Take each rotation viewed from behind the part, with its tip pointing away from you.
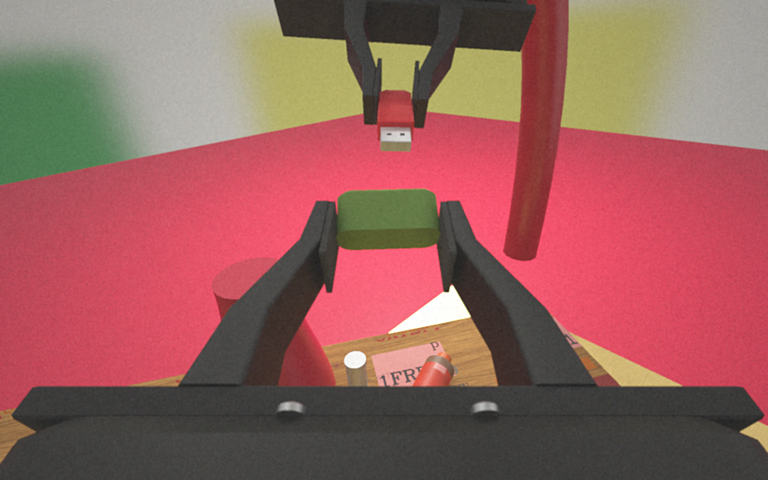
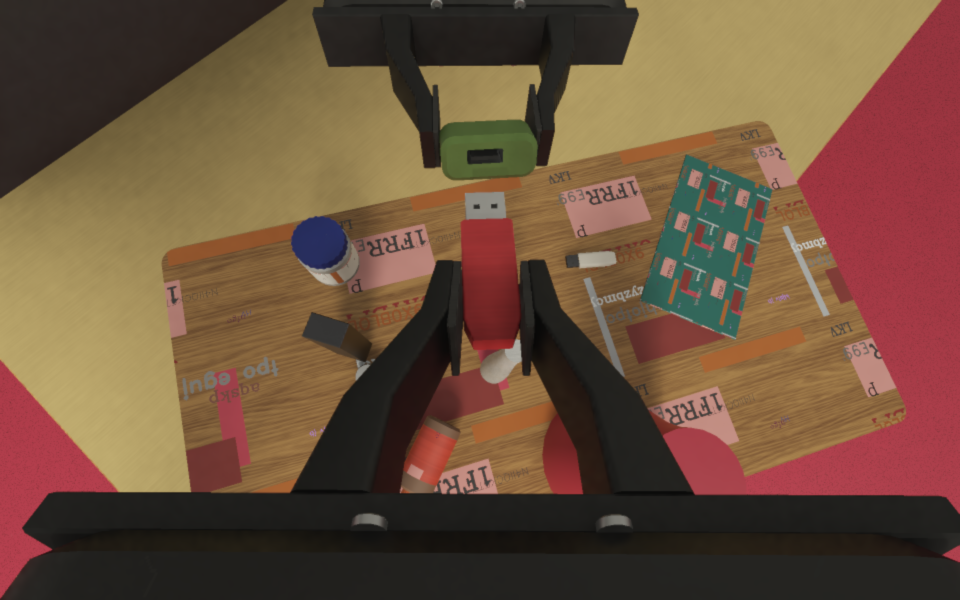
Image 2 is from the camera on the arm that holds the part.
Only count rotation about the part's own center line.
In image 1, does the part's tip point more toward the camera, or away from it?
Toward
